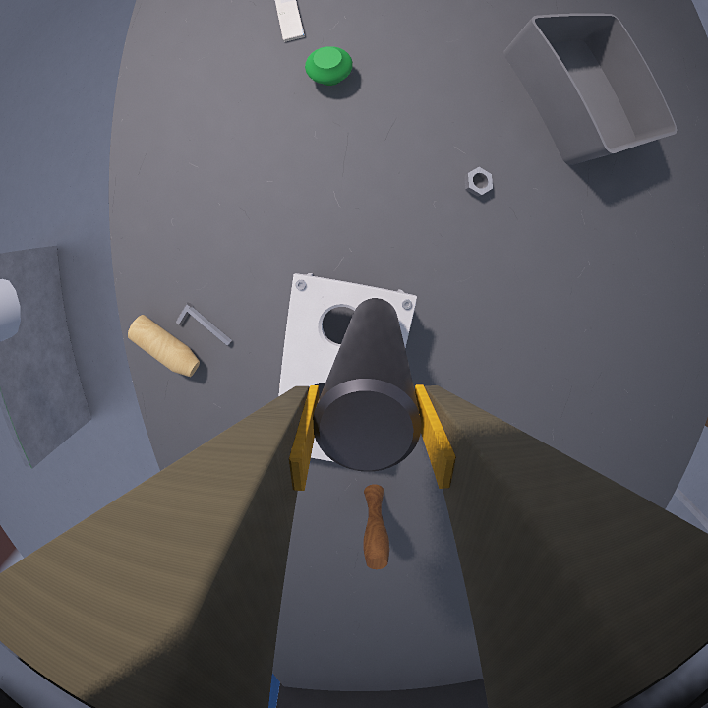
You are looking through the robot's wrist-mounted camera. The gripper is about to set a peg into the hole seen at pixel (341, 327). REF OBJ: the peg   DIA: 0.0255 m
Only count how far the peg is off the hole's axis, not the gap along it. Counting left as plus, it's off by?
-19.9 mm
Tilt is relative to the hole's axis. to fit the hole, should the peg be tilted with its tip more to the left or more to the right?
left
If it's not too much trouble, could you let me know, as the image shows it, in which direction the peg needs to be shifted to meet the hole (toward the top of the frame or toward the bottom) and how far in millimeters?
Toward the bottom of the frame, 8.9 mm
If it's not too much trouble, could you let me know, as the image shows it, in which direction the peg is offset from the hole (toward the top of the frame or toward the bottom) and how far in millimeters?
Toward the top of the frame, 8.9 mm
